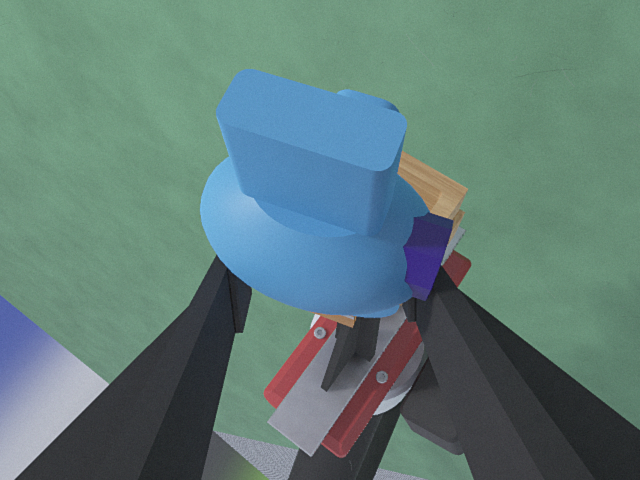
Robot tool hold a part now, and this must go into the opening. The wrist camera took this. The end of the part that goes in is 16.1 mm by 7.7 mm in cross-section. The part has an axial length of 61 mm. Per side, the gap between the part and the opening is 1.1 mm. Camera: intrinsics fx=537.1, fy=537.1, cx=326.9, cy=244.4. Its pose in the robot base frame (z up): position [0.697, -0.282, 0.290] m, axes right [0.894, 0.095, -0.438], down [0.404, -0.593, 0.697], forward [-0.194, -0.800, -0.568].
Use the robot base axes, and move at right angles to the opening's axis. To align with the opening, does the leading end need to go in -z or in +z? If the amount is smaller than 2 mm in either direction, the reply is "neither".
-z
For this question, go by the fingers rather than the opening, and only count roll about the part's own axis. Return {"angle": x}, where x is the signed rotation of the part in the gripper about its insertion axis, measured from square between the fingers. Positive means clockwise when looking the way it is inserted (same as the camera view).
{"angle": 24.5}
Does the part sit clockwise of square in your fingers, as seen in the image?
Yes
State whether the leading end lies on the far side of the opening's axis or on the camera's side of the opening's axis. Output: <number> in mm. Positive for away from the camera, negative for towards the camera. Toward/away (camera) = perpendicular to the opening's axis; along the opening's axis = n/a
-30.3
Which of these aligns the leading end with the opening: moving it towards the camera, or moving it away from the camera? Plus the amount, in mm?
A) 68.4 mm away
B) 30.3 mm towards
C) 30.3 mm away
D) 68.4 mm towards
C
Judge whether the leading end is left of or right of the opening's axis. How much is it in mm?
14.1 mm left
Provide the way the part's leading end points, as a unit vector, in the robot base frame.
[0.00, -0.97, -0.24]
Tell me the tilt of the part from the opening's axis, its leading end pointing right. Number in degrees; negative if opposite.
0.0
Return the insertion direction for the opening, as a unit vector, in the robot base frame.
[0.00, -0.97, -0.24]
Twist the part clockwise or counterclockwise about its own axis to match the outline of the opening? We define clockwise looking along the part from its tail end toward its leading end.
clockwise
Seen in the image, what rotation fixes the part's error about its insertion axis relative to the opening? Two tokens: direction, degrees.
clockwise 15.0
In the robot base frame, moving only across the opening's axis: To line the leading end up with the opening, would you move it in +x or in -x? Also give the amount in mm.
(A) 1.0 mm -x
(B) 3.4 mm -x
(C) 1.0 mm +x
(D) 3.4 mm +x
D
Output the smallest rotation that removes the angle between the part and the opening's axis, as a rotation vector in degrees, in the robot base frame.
[0, 0, 0]
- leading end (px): [322, 298]
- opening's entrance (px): [399, 187]
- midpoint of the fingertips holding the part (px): [321, 261]
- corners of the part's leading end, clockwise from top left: [295, 271], [363, 295], [351, 327], [282, 301]
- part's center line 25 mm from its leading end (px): [319, 251]
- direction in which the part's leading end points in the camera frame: [0.01, 0.41, 0.91]
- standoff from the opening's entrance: 2.9 mm
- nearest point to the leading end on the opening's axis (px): [400, 181]
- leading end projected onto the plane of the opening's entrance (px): [323, 302]
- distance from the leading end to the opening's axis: 33.5 mm
